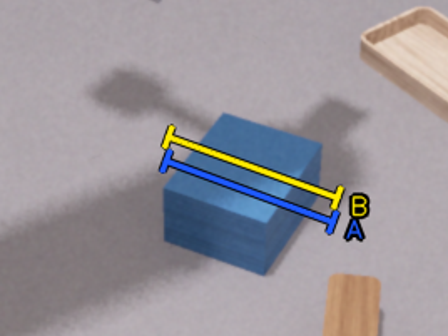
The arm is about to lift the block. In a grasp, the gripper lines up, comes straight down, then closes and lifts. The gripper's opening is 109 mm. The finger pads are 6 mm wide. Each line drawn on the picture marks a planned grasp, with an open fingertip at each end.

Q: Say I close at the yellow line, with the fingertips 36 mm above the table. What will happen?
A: It's held firmly, and lifts cleanly.
